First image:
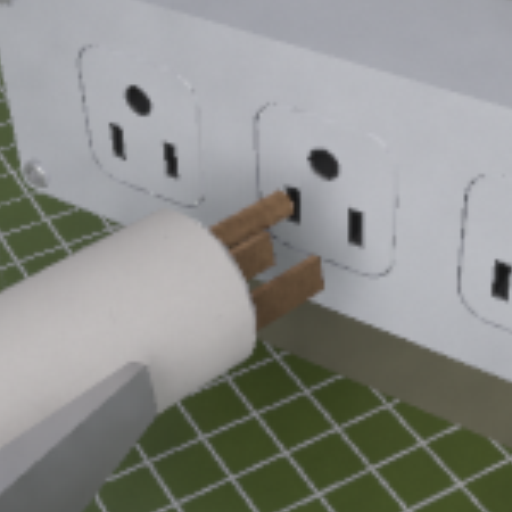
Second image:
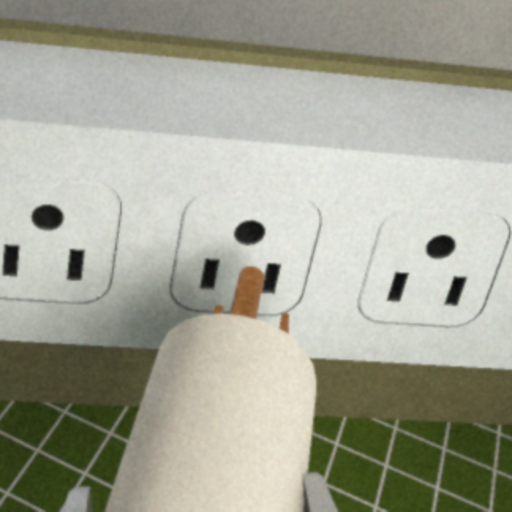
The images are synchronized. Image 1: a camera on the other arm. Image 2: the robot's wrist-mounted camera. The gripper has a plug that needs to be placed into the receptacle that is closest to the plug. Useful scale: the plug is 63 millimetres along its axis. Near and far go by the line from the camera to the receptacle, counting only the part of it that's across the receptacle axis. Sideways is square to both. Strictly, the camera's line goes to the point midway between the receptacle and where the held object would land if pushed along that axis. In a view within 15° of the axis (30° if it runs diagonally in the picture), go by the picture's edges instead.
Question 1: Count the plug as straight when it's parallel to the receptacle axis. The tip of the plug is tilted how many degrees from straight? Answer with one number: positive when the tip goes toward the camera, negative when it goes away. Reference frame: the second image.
-4°

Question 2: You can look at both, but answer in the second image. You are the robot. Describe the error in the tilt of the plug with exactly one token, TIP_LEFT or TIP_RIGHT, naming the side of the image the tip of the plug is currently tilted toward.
TIP_RIGHT

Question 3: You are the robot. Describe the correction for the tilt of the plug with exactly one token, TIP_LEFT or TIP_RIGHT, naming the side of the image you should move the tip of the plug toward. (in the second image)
TIP_LEFT

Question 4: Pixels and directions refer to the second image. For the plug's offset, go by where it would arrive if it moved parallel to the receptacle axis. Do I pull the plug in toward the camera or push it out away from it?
Pull it in toward the camera, 1.2 mm.

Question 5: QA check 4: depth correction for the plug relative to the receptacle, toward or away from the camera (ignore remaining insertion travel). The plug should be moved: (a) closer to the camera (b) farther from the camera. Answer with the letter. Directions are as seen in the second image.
a

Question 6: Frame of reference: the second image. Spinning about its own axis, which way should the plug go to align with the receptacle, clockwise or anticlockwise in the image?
It should go clockwise.

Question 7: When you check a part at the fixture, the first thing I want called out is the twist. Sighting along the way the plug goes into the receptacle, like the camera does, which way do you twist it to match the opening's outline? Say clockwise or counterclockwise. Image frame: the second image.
clockwise

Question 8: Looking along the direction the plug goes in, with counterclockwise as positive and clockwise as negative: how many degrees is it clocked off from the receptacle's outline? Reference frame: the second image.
10°
